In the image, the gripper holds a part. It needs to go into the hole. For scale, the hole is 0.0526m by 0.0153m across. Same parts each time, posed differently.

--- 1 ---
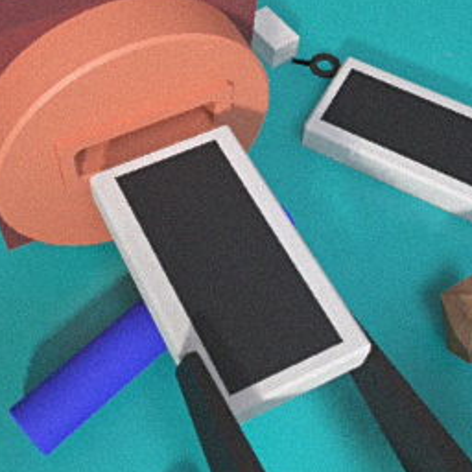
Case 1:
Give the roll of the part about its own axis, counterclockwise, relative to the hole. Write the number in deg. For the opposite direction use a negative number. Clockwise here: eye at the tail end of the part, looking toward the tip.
0
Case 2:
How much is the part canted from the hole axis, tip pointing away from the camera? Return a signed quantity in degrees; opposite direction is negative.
1
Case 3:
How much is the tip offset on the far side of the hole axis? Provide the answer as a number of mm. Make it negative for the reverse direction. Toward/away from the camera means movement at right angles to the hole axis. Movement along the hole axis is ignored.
0
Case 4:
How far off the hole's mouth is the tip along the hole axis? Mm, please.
9 mm

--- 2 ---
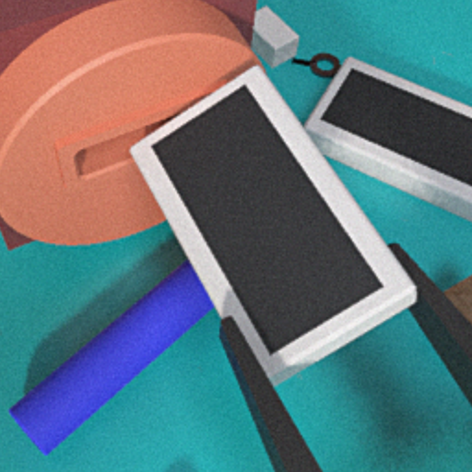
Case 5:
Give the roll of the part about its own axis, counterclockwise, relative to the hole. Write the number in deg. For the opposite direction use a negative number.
22
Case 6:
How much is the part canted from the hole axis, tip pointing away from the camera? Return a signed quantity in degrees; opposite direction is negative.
0
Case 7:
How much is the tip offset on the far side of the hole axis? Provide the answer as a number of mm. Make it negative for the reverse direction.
-4
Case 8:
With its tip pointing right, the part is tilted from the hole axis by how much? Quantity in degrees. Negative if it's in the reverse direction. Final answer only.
0
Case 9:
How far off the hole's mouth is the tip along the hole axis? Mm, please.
4 mm

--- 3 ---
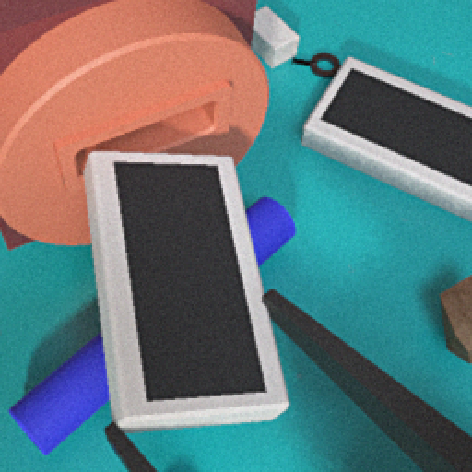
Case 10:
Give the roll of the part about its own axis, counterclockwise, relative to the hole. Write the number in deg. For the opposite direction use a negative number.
-15
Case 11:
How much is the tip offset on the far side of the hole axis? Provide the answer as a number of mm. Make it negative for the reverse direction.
4
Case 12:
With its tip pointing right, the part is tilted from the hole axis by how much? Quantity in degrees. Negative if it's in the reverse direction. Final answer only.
16
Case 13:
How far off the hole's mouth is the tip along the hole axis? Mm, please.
7 mm

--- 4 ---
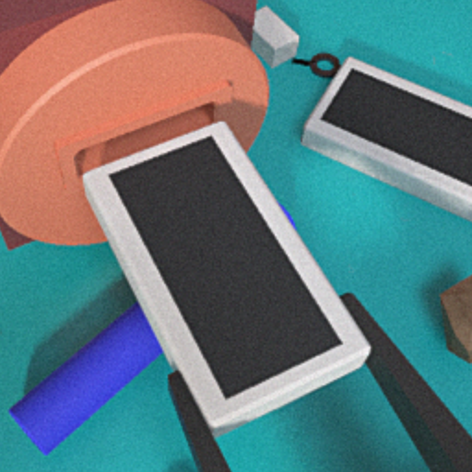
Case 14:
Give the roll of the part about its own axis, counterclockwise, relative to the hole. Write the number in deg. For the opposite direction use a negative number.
0
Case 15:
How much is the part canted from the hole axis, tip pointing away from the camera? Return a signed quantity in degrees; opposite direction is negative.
0
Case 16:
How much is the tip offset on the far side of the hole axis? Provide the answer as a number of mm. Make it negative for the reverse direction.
-6
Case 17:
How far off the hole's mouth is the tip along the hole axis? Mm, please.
11 mm

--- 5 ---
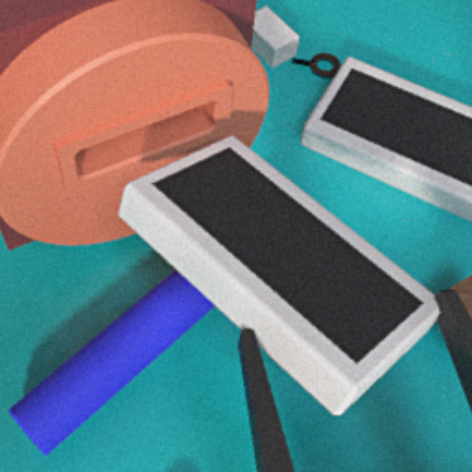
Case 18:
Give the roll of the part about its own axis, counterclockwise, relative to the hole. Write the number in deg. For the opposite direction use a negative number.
-19
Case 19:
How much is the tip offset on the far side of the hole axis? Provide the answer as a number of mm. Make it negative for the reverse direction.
-4
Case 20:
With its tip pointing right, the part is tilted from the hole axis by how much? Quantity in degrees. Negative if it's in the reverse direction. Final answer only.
-17
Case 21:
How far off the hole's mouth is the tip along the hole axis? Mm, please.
19 mm

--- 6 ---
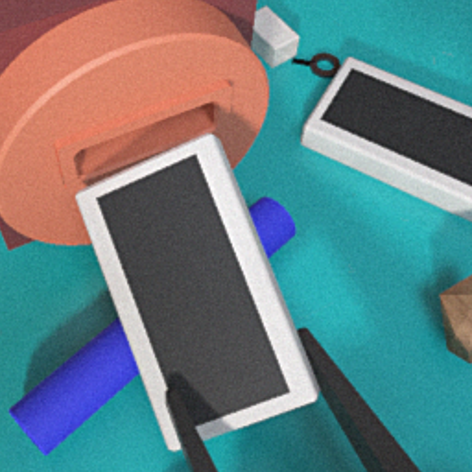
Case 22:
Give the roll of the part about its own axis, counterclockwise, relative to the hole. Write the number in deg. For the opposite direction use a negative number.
25
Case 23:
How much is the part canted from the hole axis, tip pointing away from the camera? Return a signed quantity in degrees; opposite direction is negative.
-19
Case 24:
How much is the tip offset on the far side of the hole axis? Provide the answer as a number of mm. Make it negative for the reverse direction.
-3
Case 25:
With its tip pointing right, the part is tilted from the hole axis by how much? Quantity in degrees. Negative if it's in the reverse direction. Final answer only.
8
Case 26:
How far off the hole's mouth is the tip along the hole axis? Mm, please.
10 mm

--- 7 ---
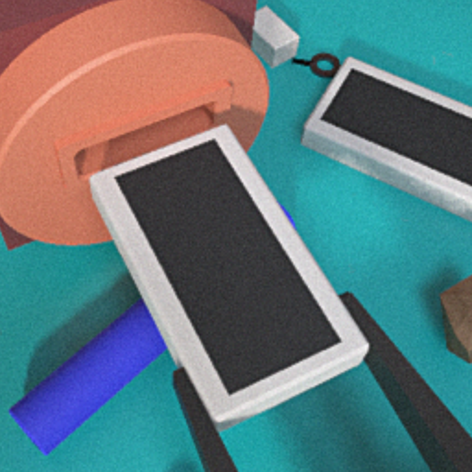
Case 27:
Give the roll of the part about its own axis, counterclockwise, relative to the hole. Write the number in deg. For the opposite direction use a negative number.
0
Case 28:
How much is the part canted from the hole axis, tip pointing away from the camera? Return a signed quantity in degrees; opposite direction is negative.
0
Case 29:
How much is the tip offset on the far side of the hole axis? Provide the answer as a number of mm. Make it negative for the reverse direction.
0
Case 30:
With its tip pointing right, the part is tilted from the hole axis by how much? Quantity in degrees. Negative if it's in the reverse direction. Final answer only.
0
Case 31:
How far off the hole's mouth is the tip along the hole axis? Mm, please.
9 mm

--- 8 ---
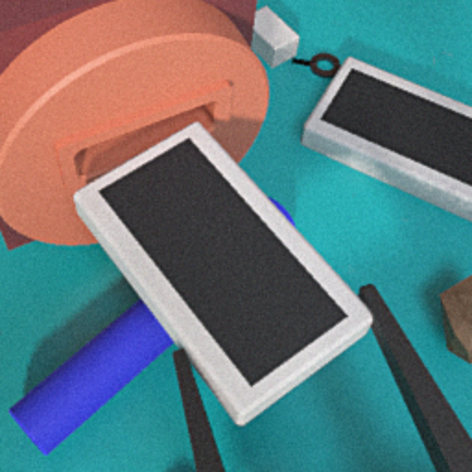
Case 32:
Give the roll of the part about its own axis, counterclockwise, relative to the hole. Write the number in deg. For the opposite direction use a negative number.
2
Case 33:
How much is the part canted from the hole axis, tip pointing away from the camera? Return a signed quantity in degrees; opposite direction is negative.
-3
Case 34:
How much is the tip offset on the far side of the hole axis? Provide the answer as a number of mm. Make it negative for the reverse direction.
1
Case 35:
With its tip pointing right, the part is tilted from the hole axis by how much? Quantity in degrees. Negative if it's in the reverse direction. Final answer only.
-9
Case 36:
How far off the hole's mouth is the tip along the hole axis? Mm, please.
6 mm
